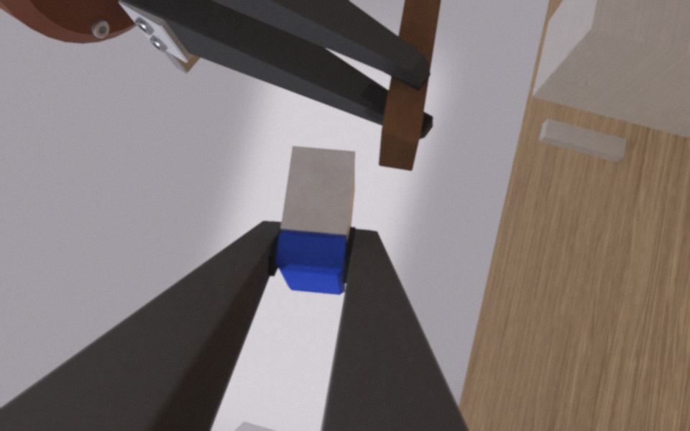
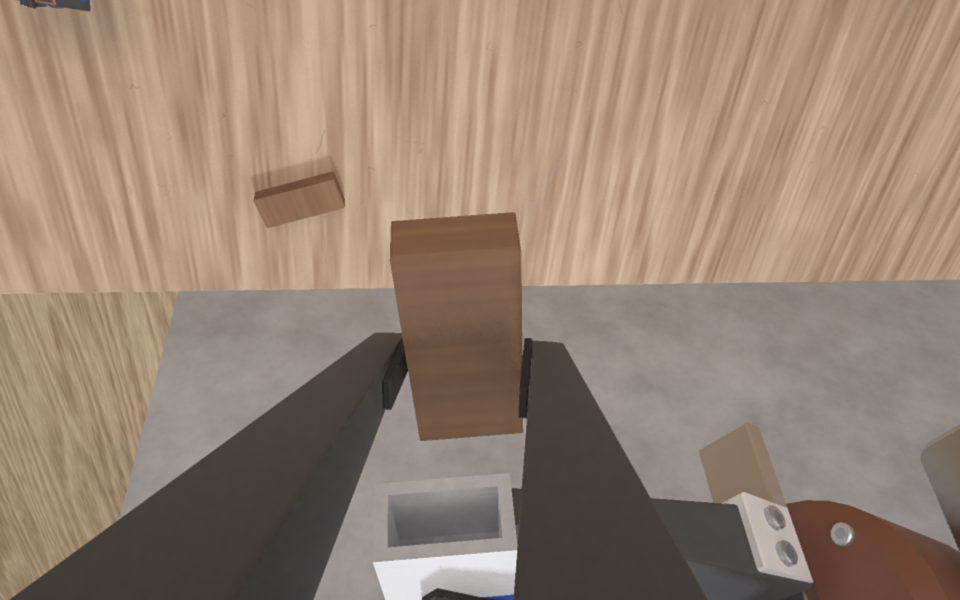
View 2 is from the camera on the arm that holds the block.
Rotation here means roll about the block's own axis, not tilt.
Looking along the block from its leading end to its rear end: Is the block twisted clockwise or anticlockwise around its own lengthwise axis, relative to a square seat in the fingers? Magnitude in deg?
9 degrees clockwise
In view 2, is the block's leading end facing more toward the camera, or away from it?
Away
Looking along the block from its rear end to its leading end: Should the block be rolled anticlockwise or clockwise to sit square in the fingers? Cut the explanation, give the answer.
Clockwise
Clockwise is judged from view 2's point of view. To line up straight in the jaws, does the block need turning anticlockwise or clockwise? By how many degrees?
9 degrees clockwise
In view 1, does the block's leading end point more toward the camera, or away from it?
Toward
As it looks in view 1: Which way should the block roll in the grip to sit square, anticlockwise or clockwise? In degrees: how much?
9 degrees anticlockwise
